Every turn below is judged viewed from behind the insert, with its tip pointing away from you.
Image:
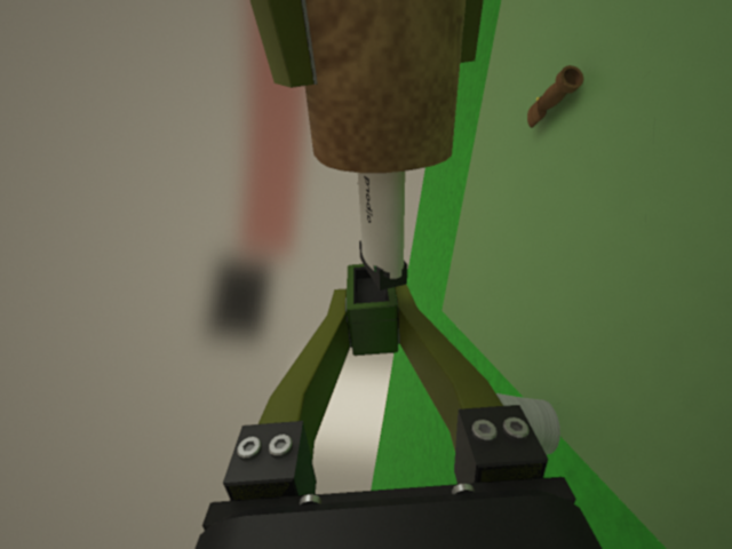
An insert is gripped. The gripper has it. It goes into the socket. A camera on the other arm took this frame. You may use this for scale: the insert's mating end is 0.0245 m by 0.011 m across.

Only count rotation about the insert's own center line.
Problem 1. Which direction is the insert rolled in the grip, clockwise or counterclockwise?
Clockwise
